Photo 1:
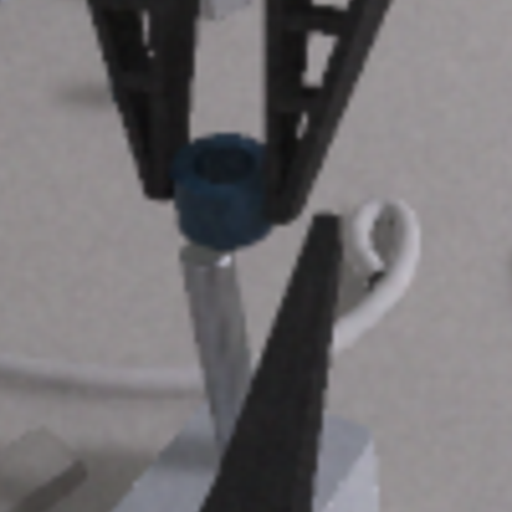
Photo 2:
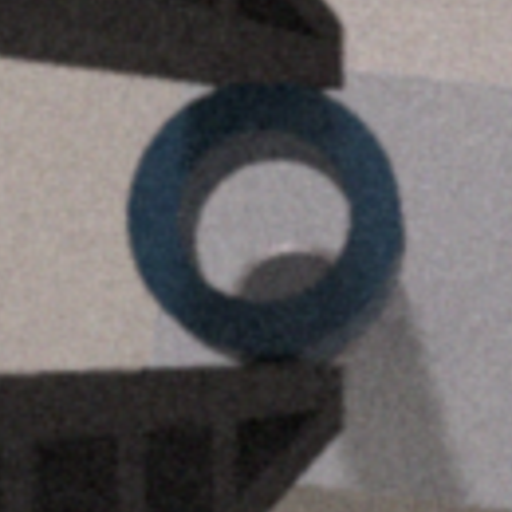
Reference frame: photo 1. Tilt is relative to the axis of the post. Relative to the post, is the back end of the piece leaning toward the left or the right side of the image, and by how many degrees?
Toward the right side, 4 degrees
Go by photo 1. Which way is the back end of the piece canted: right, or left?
It's canted right.
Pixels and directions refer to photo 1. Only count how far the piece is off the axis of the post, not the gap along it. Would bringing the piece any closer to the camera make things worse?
Yes
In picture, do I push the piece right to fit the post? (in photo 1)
No
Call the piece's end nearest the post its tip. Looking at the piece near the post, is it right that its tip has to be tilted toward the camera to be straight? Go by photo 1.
Yes
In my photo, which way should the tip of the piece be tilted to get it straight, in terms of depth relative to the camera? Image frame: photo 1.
Toward the camera
